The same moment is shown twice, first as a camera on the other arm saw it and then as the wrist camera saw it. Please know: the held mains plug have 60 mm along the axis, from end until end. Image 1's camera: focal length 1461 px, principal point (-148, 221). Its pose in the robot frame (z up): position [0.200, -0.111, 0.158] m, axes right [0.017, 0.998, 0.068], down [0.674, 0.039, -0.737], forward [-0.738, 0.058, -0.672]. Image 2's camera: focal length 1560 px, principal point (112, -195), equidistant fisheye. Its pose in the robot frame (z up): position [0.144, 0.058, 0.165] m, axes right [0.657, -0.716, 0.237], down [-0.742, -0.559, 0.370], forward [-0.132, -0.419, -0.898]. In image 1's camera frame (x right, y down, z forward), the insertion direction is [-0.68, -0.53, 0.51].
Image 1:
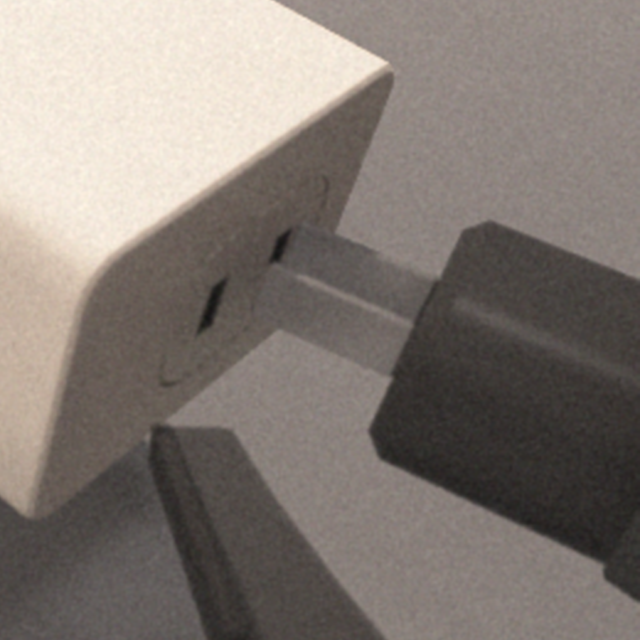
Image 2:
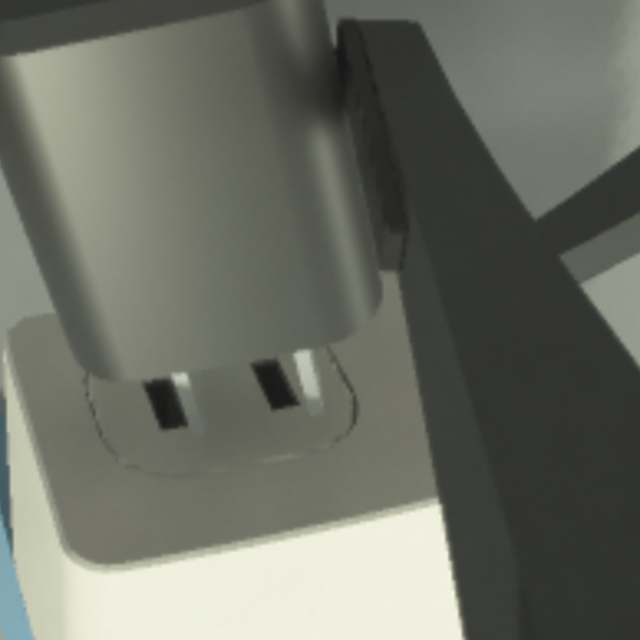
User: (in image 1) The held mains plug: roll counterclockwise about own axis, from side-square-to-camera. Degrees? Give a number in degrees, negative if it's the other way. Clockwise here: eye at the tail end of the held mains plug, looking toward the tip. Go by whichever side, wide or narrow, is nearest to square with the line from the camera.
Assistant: 26

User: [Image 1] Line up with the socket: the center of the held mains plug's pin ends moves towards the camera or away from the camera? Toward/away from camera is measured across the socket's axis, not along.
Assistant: away

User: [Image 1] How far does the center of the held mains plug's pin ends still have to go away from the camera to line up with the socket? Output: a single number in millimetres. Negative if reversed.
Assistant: 6

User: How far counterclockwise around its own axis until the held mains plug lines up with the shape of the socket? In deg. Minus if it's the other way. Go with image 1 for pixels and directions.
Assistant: 14

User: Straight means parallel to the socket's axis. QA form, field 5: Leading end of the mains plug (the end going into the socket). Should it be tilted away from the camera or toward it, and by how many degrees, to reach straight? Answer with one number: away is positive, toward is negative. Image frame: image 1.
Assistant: 11°

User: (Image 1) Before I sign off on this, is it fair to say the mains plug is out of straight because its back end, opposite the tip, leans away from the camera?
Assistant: Yes
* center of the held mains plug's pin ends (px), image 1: (274, 265)
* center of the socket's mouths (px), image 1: (244, 281)
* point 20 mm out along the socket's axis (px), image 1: (396, 382)
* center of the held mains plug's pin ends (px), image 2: (257, 406)
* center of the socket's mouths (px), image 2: (220, 393)
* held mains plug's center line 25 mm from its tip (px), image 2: (209, 243)
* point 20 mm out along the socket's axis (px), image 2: (229, 257)
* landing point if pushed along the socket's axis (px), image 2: (255, 429)
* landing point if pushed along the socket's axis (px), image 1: (248, 248)

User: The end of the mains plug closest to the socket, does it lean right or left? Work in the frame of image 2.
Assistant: It leans right.

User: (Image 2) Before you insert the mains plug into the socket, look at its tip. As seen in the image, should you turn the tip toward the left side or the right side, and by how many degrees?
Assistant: The left side, 14 degrees
